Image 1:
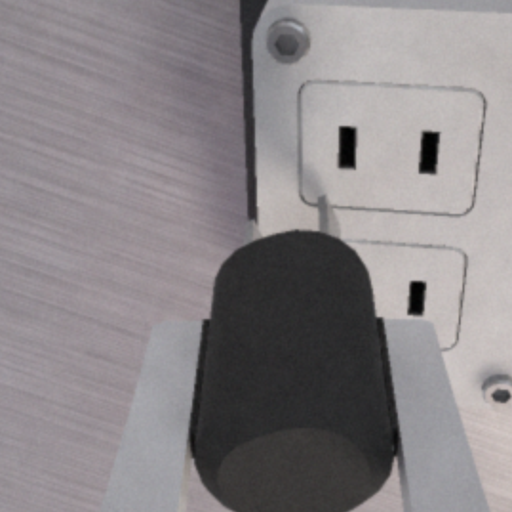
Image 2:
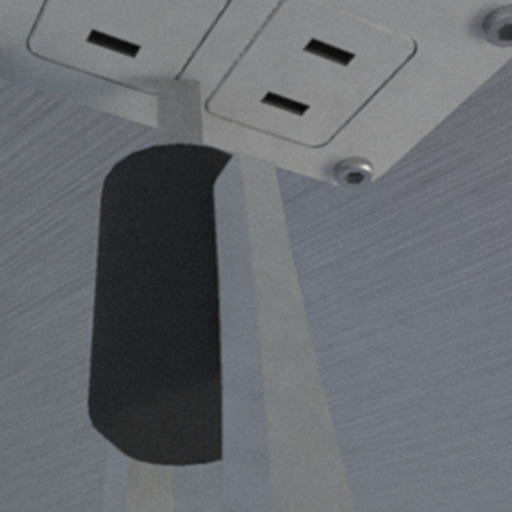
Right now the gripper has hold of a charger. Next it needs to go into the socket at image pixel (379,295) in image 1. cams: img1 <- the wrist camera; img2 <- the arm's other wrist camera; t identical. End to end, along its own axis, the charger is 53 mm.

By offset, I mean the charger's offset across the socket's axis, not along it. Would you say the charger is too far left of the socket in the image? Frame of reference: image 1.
Yes
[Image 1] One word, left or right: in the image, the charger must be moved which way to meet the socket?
right
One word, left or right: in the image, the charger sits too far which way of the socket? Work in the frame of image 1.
left
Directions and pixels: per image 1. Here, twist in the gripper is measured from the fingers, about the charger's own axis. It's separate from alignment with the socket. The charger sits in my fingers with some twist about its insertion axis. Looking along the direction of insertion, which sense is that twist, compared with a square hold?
Counterclockwise
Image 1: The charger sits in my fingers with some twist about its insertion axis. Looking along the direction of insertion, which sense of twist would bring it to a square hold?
Clockwise
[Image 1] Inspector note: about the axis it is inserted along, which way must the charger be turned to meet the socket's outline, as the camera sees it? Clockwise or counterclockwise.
clockwise
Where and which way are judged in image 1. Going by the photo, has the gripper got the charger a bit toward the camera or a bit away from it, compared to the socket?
A bit toward the camera, 13.1 mm.
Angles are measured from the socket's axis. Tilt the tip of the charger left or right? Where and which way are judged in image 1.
Right
